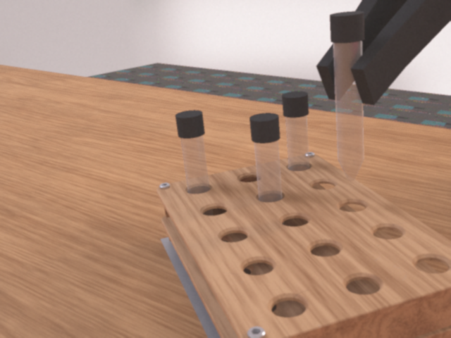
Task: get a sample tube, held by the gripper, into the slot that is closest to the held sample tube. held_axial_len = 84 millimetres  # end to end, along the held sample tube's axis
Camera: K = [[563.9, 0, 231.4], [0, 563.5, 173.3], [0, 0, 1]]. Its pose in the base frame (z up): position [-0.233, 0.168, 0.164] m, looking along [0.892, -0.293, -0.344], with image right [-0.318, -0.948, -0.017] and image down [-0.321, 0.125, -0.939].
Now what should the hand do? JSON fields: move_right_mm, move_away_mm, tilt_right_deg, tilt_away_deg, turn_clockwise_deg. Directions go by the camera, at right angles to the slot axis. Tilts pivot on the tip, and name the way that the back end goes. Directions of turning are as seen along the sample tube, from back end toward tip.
{"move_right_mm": 0.1, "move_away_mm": 0.2, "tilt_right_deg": 0, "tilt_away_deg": 0, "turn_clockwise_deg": 0}

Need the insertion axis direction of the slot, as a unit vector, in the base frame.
[0.00, -0.09, -1.00]

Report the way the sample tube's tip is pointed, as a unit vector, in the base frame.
[0.00, -0.09, -1.00]

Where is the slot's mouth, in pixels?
[352, 205]

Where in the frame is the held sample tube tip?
[351, 179]

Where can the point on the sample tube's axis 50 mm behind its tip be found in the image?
[348, 85]

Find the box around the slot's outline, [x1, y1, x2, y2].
[339, 199, 365, 210]

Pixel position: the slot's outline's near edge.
[352, 210]

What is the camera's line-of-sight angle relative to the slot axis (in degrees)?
65°

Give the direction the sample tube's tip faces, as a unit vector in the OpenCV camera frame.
[0.10, 0.92, 0.37]

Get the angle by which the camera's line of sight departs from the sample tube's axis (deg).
67°

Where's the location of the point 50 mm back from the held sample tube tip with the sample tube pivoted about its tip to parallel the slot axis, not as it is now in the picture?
[349, 85]

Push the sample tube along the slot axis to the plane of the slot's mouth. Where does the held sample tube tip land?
[352, 205]
